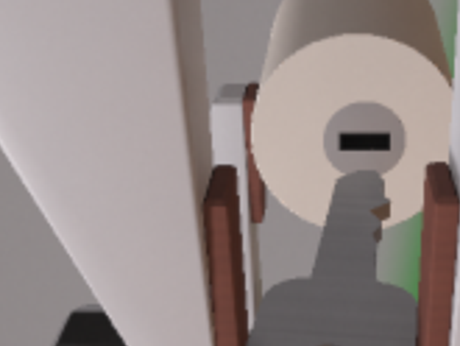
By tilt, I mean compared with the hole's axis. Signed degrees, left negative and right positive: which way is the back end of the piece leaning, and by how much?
-6.3°
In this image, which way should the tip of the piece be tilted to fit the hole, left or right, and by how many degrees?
Left, 6.3 degrees
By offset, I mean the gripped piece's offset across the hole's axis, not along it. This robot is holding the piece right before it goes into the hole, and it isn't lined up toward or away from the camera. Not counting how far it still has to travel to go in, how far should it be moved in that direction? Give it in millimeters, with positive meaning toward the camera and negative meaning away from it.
-4.3 mm
